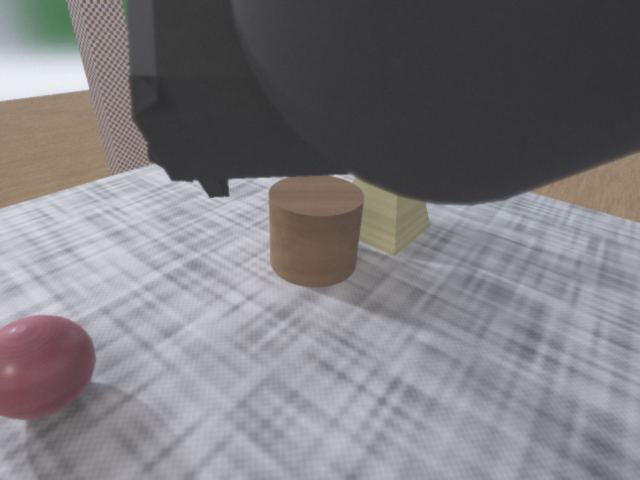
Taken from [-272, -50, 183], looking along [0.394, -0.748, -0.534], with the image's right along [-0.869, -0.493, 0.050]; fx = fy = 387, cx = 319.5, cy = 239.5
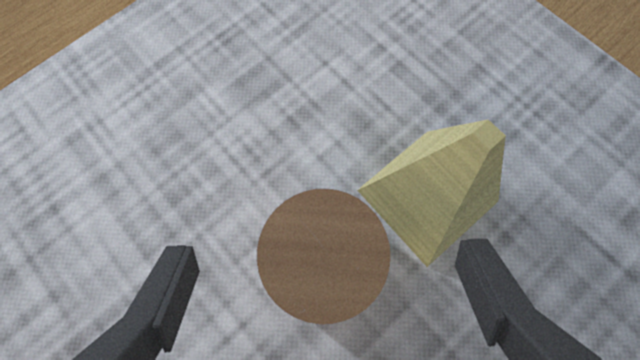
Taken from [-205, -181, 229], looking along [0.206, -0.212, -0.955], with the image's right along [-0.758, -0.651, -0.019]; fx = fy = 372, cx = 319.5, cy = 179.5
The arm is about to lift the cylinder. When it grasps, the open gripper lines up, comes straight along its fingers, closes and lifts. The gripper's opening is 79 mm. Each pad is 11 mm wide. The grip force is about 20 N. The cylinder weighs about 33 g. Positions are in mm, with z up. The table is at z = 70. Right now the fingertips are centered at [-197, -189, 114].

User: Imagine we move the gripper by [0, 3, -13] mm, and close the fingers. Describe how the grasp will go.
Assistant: It's held firmly, and lifts cleanly.

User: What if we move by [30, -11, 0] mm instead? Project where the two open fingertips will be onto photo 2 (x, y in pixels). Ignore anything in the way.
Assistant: [159, 171] and [400, 165]

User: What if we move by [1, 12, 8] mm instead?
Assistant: [153, 288] and [438, 282]

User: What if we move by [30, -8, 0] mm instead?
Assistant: [152, 177] and [394, 171]
